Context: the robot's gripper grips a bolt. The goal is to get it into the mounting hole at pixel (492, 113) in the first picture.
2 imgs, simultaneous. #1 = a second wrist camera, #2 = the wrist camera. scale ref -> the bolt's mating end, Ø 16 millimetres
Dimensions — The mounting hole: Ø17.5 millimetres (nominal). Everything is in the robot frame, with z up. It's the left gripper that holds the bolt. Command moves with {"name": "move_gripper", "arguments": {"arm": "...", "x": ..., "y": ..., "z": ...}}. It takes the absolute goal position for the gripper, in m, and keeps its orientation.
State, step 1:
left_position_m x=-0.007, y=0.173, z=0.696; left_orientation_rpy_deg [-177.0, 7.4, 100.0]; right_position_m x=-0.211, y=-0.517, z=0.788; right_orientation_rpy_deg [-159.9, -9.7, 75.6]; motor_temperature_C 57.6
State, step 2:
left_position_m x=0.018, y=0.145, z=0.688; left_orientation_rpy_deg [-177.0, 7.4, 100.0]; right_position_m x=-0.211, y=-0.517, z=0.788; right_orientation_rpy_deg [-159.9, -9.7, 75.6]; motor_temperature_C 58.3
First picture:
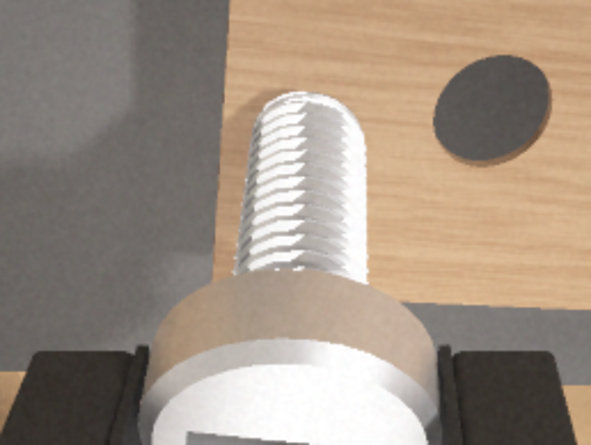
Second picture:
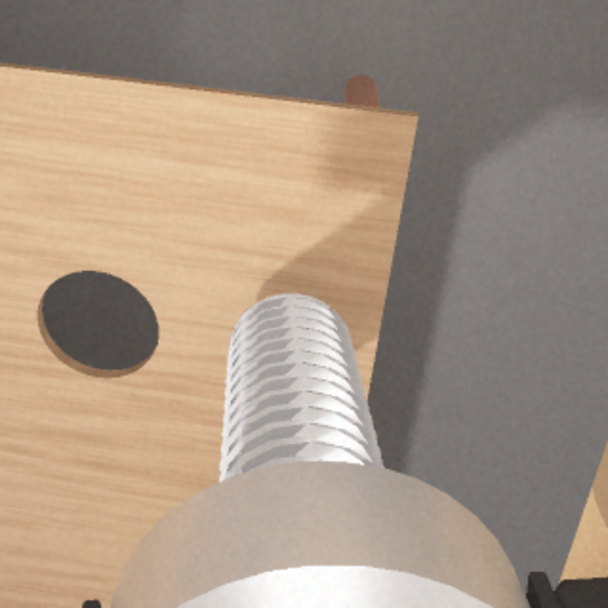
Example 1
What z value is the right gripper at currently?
0.788
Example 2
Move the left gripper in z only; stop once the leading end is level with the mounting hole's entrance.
{"name": "move_gripper", "arguments": {"arm": "left", "x": 0.018, "y": 0.145, "z": 0.684}}
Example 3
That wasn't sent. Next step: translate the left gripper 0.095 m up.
{"name": "move_gripper", "arguments": {"arm": "left", "x": 0.018, "y": 0.145, "z": 0.783}}
